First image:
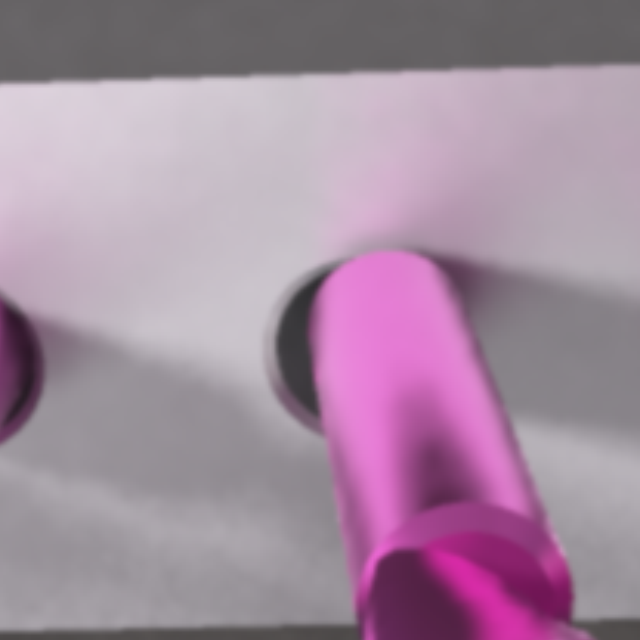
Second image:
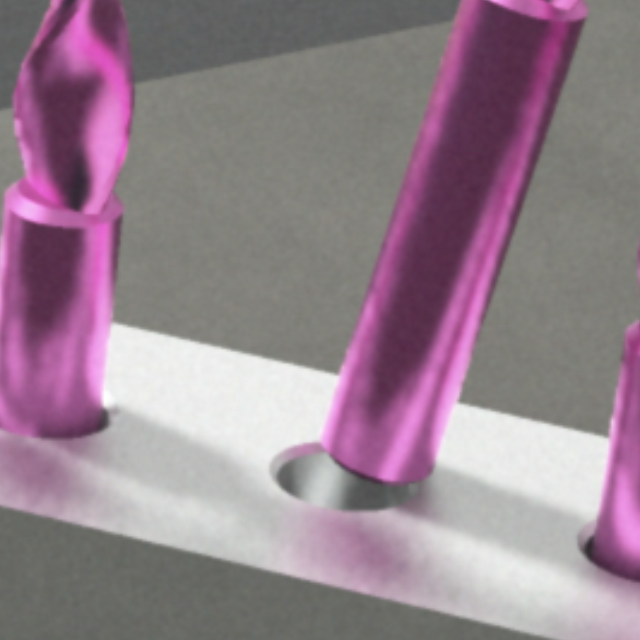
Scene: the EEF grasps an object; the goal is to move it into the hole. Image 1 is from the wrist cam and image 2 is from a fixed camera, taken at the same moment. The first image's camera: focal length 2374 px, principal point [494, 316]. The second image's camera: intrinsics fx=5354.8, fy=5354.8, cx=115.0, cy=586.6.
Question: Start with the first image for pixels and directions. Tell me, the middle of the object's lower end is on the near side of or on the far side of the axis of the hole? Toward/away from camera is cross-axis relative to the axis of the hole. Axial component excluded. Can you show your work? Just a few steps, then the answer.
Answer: The first image: leading end at [387, 323], hole at [361, 353]
The second image: leading end at [373, 461], hole at [344, 476]
Let g be the gap along the axis, d the offset away from the first image's camera, and s the offset to the right in the first image
s ≈ 1.2 mm
In the first image it looks -2.3 mm out along the axis: 0.37 g + 0.93 d - 0.01 s = -2.3
In the second image it looks 1.6 mm out along the axis: 0.89 g - 0.39 d - 0.22 s = 1.6
Solving: g = 0.9 mm, d = -2.8 mm
So: Near side
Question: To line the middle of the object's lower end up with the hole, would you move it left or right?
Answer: Left
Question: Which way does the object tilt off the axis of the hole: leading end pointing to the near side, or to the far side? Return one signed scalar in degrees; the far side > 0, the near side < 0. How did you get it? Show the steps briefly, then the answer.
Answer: Leading end at [387, 323]
30 mm back along its center line: [431, 483]
If it were straight, that would be at [343, 513]
The difference has a component of 46.6 px to the near side
At about 16.61 px/mm, that's 46.6 / 16.61 = 2.8 mm
Its back end leans asin(2.8 / 30) = 5° that way, so its leading end points to the far side
So: +5
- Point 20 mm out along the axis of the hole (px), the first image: [331, 473]
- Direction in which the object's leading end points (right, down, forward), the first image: [-0.12, -0.29, 0.95]
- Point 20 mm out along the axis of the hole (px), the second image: [370, 273]
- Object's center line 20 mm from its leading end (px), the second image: [438, 265]
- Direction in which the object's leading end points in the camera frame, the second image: [-0.26, 0.85, 0.46]
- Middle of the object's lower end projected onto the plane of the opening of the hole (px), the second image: [372, 470]
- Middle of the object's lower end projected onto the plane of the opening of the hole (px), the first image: [388, 319]
